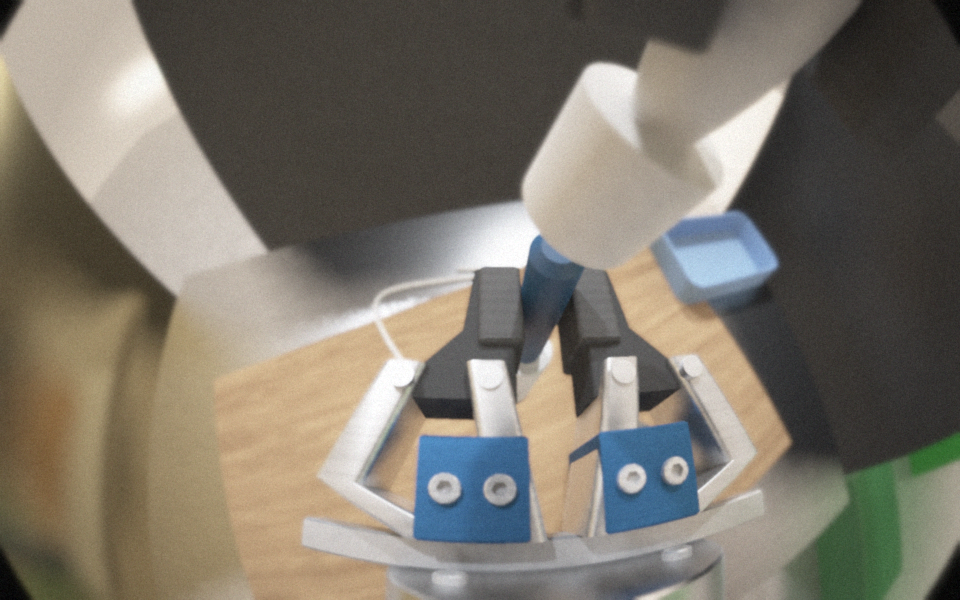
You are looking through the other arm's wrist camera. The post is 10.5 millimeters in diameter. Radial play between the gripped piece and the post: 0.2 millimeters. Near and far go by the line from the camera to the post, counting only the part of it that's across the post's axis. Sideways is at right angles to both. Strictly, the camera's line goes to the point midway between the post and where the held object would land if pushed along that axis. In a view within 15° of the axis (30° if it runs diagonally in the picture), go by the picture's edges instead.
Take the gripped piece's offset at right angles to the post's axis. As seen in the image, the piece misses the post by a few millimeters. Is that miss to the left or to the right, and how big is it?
To the right, 2 mm

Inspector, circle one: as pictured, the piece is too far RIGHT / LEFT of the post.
Right

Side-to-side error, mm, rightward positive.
2 mm

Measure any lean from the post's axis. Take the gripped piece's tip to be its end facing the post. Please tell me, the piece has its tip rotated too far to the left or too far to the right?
Too far to the left.

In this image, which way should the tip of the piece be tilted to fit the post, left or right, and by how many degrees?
Right, 16 degrees

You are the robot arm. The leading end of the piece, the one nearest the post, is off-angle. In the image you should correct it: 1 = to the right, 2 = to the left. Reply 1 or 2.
1

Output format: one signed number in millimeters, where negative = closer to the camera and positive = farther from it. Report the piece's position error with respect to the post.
-1

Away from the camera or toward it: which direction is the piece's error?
Toward the camera.
